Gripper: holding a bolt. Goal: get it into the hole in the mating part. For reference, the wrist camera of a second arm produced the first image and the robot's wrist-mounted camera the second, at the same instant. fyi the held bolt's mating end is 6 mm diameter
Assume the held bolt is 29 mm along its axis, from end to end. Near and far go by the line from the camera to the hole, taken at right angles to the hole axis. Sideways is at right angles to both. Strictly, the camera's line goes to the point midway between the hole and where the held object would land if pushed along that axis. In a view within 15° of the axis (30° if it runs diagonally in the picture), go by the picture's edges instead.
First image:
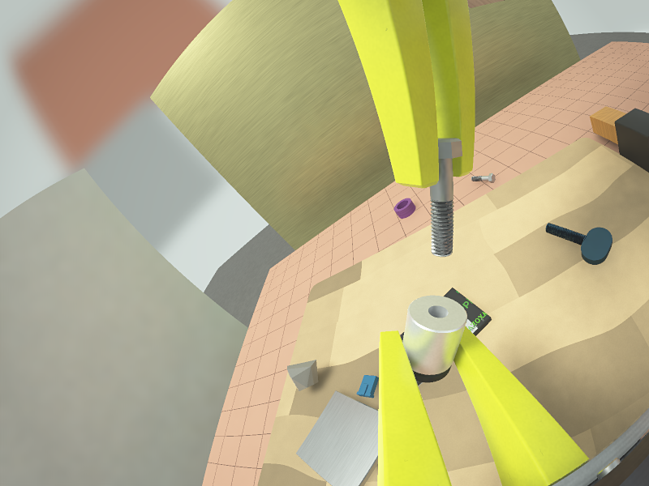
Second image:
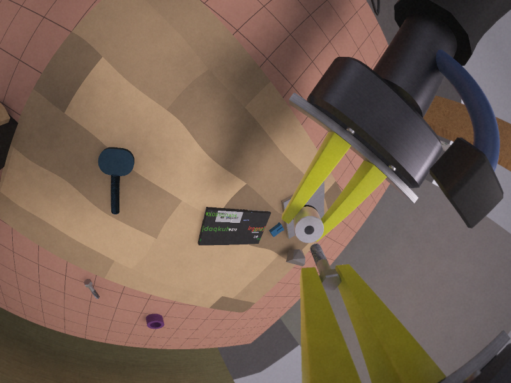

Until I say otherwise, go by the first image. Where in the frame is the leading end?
(441, 252)

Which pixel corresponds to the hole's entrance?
(438, 311)

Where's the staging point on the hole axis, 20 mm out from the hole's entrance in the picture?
(449, 249)

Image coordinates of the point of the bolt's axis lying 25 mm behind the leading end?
(439, 155)

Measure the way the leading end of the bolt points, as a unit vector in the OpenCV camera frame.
[0.16, 0.90, 0.40]

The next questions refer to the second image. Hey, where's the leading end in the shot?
(315, 247)

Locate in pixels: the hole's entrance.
(309, 230)

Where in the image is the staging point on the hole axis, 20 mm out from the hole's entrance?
(313, 246)

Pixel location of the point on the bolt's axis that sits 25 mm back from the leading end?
(328, 278)

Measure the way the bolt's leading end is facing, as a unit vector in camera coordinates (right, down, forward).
[0.00, -0.30, 0.95]

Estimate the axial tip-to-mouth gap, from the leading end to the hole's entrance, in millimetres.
19.1 mm

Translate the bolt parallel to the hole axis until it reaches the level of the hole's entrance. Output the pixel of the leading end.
(311, 232)

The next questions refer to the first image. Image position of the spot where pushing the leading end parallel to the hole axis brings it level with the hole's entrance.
(431, 311)

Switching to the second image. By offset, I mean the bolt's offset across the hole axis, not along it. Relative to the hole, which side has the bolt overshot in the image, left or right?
Right

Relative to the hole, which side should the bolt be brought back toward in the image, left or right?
Left

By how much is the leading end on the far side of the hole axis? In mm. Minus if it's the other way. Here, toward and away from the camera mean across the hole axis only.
1.8

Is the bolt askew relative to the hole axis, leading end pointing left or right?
Left

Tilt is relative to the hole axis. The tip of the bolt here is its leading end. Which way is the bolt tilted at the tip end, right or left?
Left

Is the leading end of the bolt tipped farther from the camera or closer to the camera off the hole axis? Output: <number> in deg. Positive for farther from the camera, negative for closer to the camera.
-5

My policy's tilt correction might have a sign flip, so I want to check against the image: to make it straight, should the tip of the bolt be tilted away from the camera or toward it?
The tip should be tilted away from the camera.
